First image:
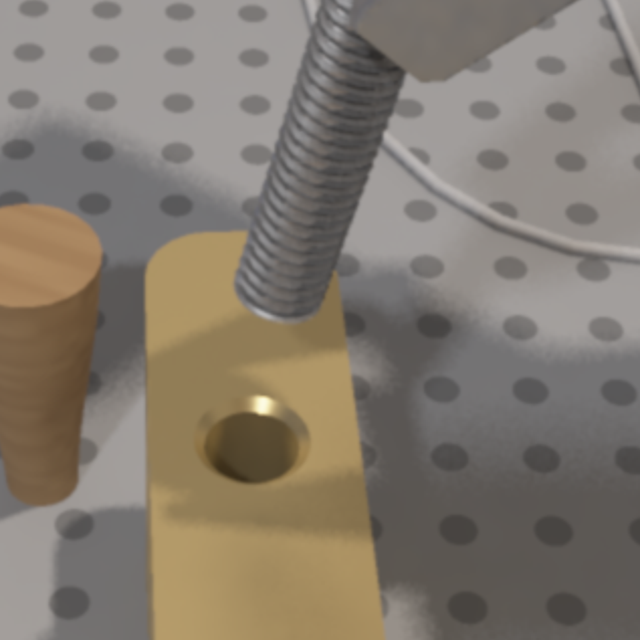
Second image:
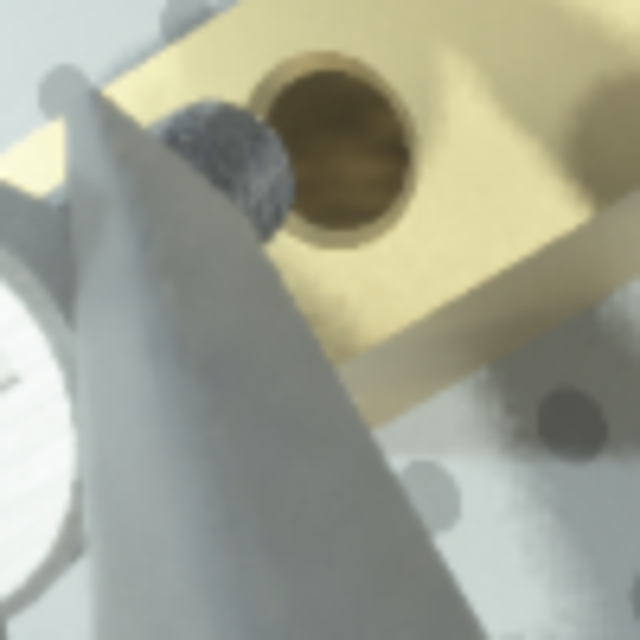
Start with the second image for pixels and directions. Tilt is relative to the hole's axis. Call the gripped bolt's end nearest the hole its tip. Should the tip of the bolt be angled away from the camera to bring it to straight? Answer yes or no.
no

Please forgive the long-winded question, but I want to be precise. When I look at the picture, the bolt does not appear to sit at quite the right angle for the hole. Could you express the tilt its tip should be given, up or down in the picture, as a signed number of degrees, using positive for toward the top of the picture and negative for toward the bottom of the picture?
-10°

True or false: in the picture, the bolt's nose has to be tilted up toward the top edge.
False

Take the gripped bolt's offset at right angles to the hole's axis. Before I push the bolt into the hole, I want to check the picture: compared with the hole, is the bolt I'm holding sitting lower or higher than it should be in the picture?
lower

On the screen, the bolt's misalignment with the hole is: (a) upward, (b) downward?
(b) downward

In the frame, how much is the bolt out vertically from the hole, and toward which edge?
1 mm, toward the bottom edge

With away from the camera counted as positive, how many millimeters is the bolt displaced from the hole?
-1 mm

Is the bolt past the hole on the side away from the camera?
No

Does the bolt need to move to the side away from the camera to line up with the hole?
Yes
